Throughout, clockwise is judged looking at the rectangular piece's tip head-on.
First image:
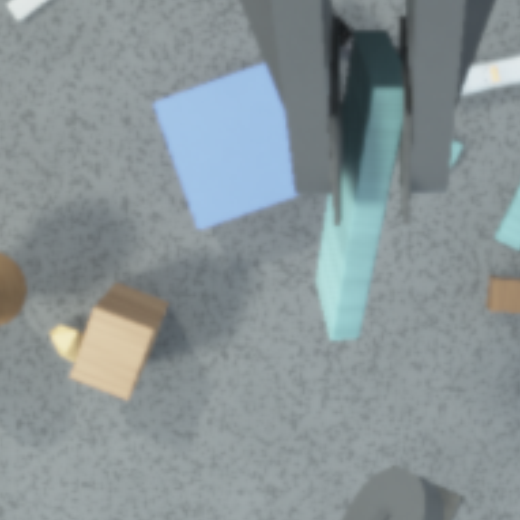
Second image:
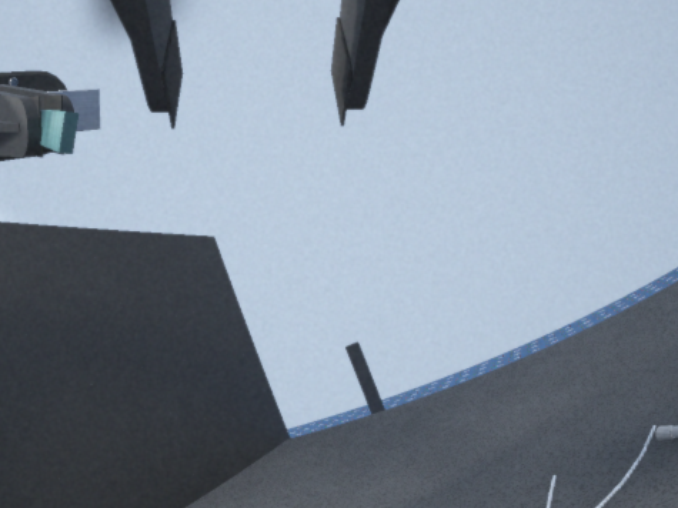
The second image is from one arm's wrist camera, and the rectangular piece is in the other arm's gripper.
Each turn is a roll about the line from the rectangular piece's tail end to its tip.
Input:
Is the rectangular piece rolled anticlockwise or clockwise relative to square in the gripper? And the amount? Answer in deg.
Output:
clockwise, 12°

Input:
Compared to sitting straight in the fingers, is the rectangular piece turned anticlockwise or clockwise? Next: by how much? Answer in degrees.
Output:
clockwise, 12°

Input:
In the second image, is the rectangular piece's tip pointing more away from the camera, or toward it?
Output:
toward
